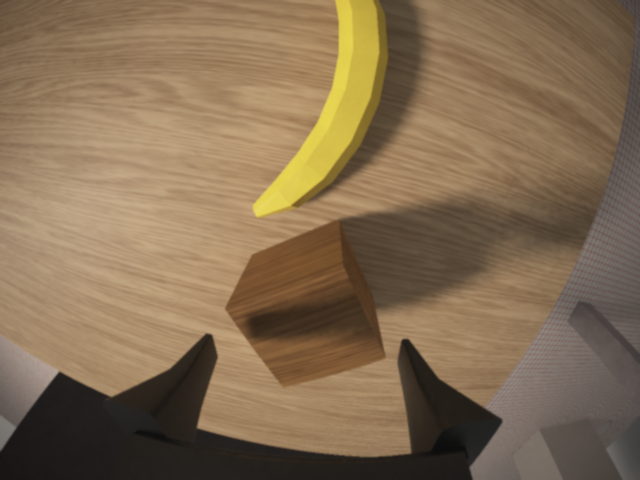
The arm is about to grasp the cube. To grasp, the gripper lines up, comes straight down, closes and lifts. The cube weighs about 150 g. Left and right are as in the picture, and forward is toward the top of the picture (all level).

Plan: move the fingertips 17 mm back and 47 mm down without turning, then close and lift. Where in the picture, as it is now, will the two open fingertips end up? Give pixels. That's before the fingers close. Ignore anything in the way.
(241, 316) and (382, 319)

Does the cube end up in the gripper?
Yes

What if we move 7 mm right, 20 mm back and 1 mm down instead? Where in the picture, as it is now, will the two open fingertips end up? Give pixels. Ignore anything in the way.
(234, 372) and (405, 375)

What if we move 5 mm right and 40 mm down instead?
(243, 302) and (395, 304)
